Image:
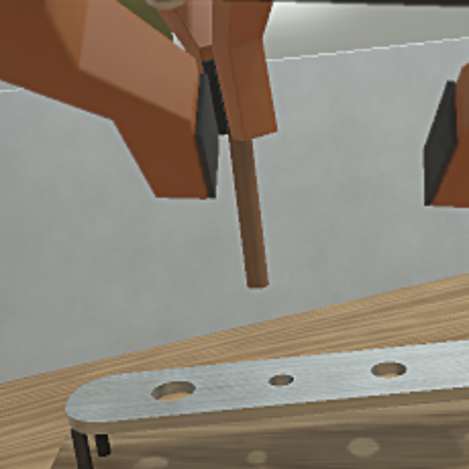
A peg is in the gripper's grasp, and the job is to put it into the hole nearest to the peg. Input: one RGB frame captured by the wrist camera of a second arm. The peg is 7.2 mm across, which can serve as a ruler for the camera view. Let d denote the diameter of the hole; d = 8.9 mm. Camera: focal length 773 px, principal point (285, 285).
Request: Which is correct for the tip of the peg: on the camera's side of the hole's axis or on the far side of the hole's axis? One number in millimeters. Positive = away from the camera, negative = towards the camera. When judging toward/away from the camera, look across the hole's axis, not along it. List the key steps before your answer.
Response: Tip at (258, 285), hole at (281, 380)
Gap along the axis ≈ 35.9 mm
Pushed straight in, it lands at (268, 384)
Its miss has a component of 2.9 px towards the camera
Scale that way ≈ 1.29 px/mm
Offset = 2.9 / 1.29 = 2.2 mm
Answer: -2.2
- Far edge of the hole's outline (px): (280, 374)
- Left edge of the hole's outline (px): (268, 381)
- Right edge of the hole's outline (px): (294, 378)
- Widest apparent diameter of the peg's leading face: 22 px
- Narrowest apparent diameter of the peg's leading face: 7 px
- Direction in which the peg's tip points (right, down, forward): [0.10, 0.94, 0.34]
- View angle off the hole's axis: 64 deg
